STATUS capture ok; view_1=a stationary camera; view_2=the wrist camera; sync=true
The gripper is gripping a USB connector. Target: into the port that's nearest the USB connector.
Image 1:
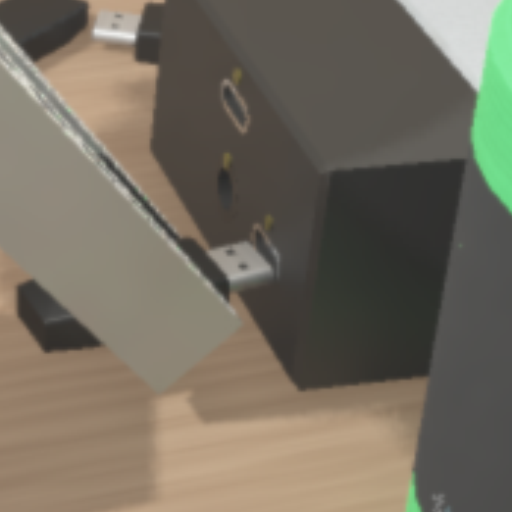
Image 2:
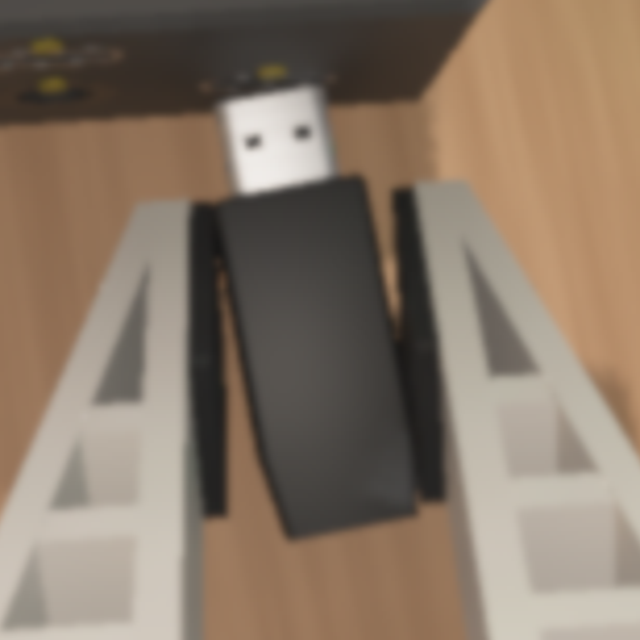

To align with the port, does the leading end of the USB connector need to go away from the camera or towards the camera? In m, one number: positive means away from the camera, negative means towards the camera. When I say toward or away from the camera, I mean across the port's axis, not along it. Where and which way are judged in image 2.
-0.0014
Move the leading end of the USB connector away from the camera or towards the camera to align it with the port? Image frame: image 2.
towards
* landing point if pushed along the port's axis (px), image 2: (267, 86)
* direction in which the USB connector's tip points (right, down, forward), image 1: [0.94, -0.21, 0.27]
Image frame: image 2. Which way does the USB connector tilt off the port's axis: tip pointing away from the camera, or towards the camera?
towards
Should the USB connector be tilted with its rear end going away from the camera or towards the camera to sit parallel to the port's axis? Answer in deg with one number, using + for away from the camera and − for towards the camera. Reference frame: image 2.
-5
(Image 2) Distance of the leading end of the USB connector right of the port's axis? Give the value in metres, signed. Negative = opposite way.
-0.0001
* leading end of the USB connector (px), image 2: (268, 94)
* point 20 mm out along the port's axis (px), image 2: (288, 359)
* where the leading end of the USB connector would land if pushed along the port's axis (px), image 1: (265, 261)
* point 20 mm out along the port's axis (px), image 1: (115, 266)
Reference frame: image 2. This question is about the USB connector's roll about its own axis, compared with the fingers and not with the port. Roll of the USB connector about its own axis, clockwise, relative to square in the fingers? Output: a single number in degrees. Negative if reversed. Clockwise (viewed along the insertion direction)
4
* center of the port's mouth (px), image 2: (268, 82)
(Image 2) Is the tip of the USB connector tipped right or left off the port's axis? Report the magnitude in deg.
7 degrees left
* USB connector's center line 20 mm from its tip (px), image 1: (115, 297)
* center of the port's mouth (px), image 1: (266, 252)
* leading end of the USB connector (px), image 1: (260, 261)
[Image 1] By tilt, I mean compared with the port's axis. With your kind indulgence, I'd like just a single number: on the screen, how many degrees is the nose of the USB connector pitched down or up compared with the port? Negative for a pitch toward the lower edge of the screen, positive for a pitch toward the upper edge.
+8°
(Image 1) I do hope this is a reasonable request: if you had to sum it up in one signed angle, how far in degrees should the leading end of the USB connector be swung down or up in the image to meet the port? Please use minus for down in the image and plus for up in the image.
-8°
